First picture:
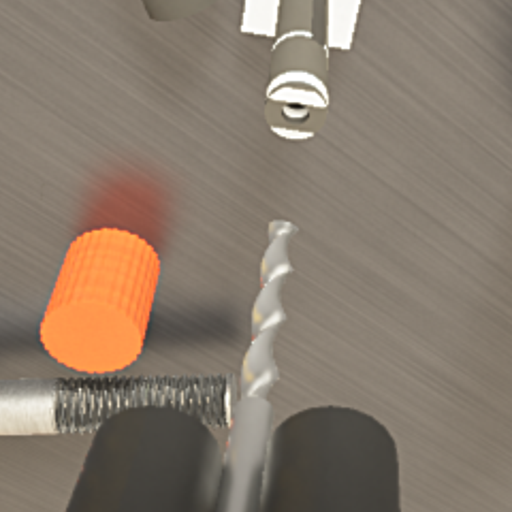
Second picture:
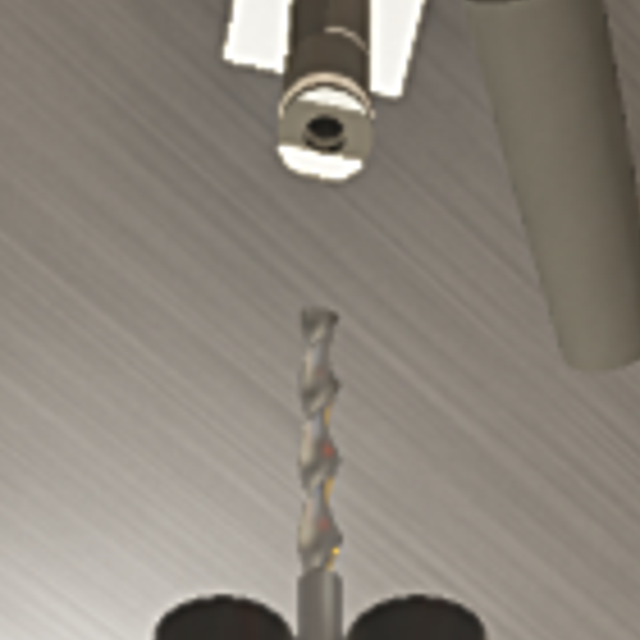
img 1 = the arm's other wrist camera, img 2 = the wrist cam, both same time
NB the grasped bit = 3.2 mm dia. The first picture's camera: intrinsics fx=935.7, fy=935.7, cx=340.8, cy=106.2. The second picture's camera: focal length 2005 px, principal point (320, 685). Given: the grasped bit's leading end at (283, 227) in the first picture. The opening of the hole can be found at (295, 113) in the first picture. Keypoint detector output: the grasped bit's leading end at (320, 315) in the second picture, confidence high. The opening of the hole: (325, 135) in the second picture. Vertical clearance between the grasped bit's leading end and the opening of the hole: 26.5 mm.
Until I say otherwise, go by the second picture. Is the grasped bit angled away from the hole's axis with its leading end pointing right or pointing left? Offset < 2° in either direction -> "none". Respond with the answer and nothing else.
none
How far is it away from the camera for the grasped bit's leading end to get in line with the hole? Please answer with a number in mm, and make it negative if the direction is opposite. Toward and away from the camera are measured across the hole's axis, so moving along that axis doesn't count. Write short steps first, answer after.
The second picture: leading end at (320, 315), hole at (325, 135)
The first picture: leading end at (283, 227), hole at (295, 113)
Let g be the gap along the axis, d the offset away from the second picture's camera, and s the offset to the right in the second picture
s ≈ 0.2 mm
In the second picture it looks 13.3 mm out along the axis: 0.39 g + 0.92 d = 13.3
In the first picture it looks 12.1 mm out along the axis: 0.56 g - 0.83 d + 0.06 s = 12.1
Solving: g = 26.4 mm, d = 3.3 mm
Answer: -3.3
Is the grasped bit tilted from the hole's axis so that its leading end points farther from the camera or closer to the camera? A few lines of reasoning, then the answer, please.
Leading end at (320, 315)
30 mm back along its center line: (320, 599)
If it were straight, that would be at (311, 534)
The difference has a component of 69.3 px farther from the camera
At about 12.45 px/mm, that's 69.3 / 12.45 = 5.6 mm
Its back end leans asin(5.6 / 30) = 11° that way, so its leading end points closer to the camera
Answer: closer
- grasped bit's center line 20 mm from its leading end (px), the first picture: (264, 343)
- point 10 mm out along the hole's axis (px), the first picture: (292, 158)
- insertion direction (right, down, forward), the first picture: [0.00, -0.55, 0.84]
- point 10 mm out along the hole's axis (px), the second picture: (323, 184)
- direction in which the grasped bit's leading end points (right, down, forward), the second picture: [0.00, -0.76, 0.66]
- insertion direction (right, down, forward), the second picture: [0.02, -0.62, 0.78]
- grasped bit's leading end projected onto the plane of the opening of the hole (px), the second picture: (325, 170)
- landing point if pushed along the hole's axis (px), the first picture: (294, 92)
